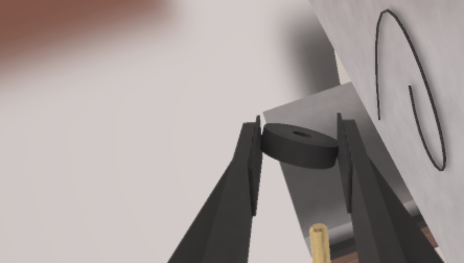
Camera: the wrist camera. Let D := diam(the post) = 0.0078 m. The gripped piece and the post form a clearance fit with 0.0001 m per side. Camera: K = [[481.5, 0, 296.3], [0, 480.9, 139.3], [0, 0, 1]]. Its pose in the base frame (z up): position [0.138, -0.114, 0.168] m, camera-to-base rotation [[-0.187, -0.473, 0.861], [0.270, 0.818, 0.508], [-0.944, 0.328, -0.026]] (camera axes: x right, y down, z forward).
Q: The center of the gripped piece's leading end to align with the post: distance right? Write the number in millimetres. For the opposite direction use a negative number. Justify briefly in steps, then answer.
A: Leading end at [296, 156], post at [318, 226]
Gap along the axis ≈ 31.1 mm
Pushed straight on, it lands at [304, 227]
Its miss has a component of 14.3 px left
Scale that way ≈ 2.38 px/mm
Offset = 14.3 / 2.38 = 6.0 mm
Answer: 6.0

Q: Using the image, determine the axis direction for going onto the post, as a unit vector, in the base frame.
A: [-0.30, 0.93, 0.22]

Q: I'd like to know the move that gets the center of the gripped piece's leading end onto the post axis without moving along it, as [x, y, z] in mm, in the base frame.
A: [-0.5, 1.2, -5.9]

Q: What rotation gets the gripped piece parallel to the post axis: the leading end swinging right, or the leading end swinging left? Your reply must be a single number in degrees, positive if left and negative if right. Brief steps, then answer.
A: Leading end at [296, 156]
10 mm back along its center line: [302, 133]
If it were straight, that would be at [294, 132]
The difference has a component of 8.2 px right
At about 2.48 px/mm, that's 8.2 / 2.48 = 3.3 mm
Its back end leans asin(3.3 / 10) = 19° that way, so its leading end points left
Answer: -19

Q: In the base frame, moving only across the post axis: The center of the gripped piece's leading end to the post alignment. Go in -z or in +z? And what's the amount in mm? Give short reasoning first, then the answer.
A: Move right ≈ 6.0 mm, along [-0.15, 0.18, -0.97]
Move away from the camera ≈ 0.4 mm, along [0.94, 0.32, -0.09]
z: 6.0 × -0.97 + 0.4 × -0.09 = -5.9 mm
Answer: -z, 5.9 mm
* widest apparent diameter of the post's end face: 14 px
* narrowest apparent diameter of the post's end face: 5 px
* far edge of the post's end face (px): [317, 223]
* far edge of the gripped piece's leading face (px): [296, 147]
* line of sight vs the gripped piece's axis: 76 degrees
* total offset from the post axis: 6.0 mm
